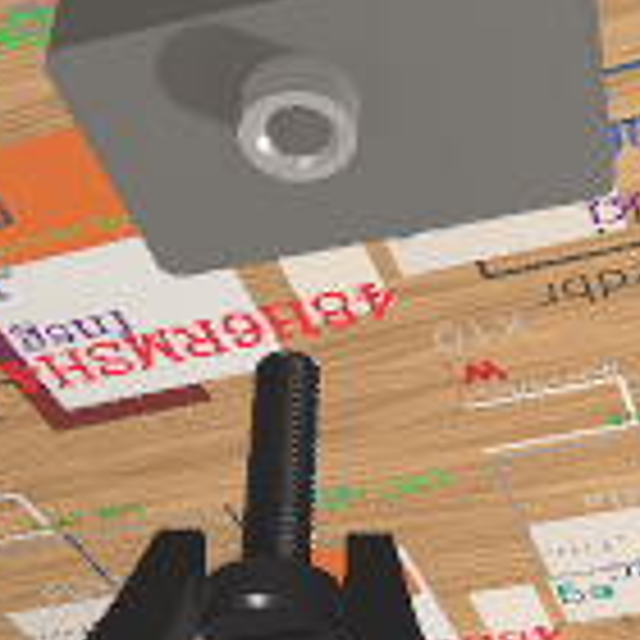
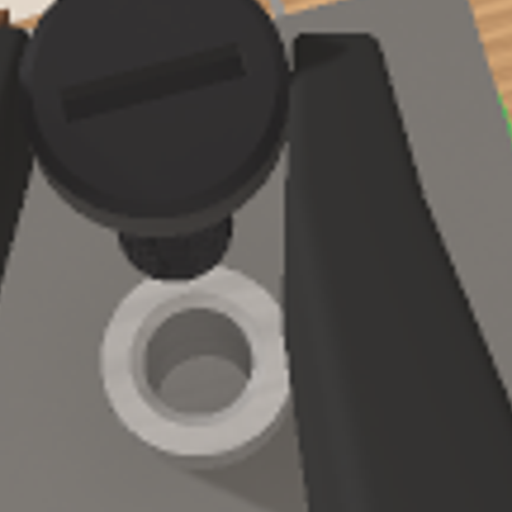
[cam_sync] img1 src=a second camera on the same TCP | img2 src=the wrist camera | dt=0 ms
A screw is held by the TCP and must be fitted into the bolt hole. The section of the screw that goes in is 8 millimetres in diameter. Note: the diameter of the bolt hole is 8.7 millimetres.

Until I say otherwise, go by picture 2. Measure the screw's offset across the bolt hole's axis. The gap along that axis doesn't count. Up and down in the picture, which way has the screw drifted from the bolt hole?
Up
